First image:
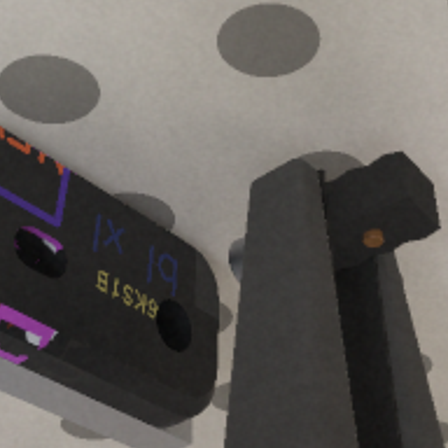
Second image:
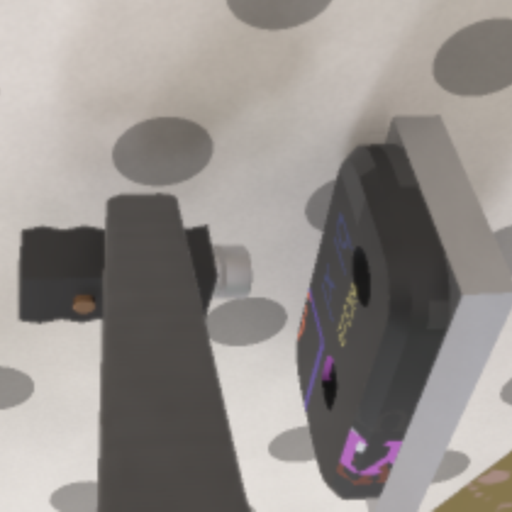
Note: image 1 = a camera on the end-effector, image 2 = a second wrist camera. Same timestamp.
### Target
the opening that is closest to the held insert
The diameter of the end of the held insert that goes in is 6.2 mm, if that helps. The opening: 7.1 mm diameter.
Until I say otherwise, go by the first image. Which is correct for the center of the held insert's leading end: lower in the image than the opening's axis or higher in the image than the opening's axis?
Higher
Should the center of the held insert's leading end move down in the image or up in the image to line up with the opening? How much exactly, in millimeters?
3.1 mm down
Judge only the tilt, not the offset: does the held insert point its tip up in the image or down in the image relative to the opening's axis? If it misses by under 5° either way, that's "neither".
neither
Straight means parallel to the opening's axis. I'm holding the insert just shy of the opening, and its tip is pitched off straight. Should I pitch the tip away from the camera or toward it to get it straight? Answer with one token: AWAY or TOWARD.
AWAY
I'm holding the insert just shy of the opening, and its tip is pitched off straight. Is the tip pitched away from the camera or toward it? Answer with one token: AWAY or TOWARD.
TOWARD
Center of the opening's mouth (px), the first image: [174, 325]
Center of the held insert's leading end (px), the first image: [241, 263]
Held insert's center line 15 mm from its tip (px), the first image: [337, 224]
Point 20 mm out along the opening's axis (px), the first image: [289, 267]
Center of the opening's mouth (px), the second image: [361, 276]
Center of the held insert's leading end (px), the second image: [245, 271]
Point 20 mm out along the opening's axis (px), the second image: [195, 283]
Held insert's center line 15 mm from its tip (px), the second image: [123, 273]
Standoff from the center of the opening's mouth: 13.5 mm
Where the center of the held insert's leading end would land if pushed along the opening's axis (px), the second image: [353, 266]
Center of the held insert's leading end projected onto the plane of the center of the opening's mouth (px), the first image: [166, 302]
